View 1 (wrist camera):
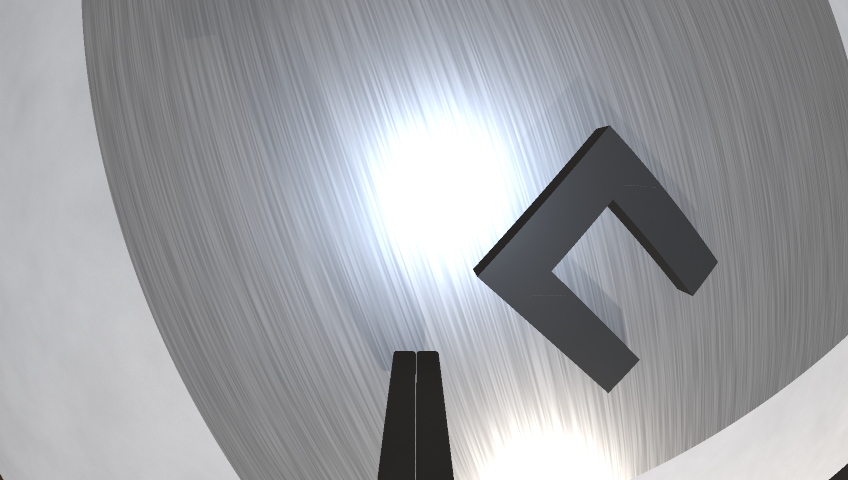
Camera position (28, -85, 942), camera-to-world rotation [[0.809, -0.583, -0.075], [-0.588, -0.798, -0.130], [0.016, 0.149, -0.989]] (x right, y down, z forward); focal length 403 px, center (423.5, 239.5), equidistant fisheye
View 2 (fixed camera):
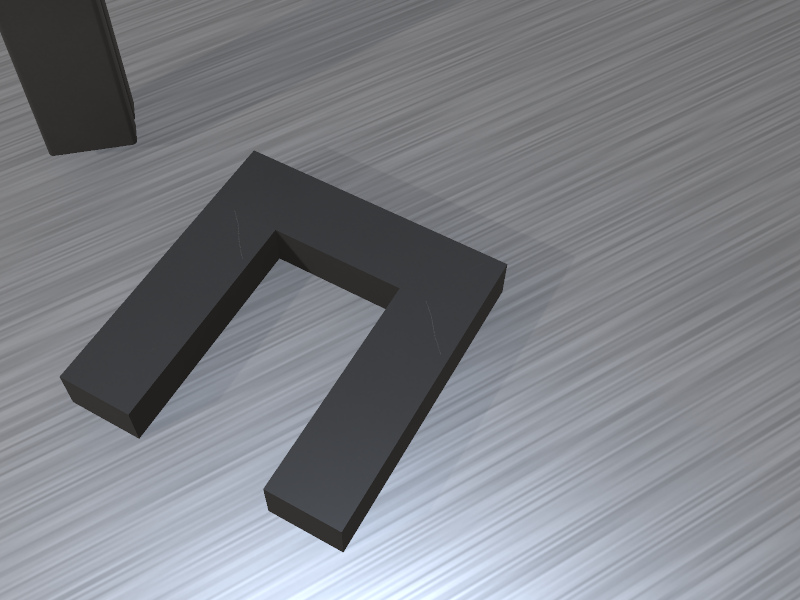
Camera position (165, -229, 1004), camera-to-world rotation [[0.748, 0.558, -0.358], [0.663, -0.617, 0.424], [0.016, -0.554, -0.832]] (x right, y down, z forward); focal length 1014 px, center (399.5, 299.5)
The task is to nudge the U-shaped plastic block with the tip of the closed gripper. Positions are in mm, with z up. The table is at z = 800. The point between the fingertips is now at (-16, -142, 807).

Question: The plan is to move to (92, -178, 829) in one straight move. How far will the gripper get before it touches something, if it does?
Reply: All the way

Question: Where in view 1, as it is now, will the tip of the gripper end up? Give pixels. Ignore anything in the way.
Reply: (713, 295)

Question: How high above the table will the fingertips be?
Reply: 29 mm
